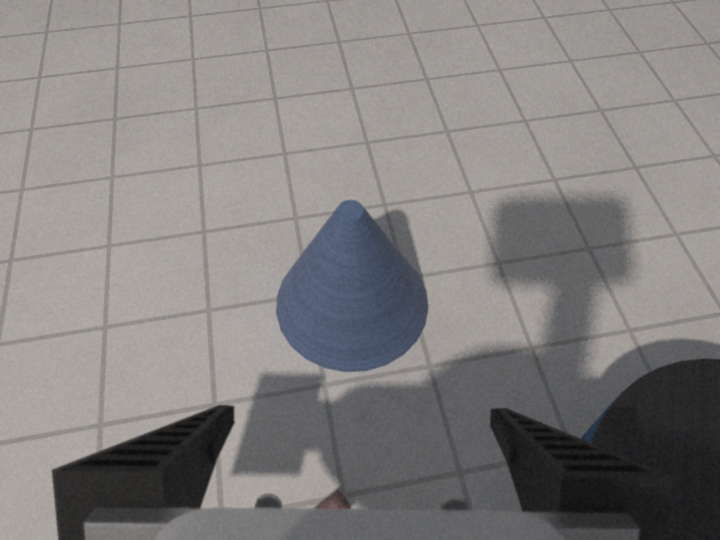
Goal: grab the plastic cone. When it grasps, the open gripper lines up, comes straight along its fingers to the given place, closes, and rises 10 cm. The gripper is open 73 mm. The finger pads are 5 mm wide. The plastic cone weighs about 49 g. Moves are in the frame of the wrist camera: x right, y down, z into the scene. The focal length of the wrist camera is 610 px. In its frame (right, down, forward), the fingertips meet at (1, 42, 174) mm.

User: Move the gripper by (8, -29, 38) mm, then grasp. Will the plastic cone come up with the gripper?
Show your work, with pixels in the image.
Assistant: Open fingertips: (279, 306) and (489, 308)
Their height above the table: 15 mm
Way in: clear.
The fingers overlap it by 11 mm from their tips.
They meet a corner or a slope.
That's too steep for friction to hold.
Answer: No
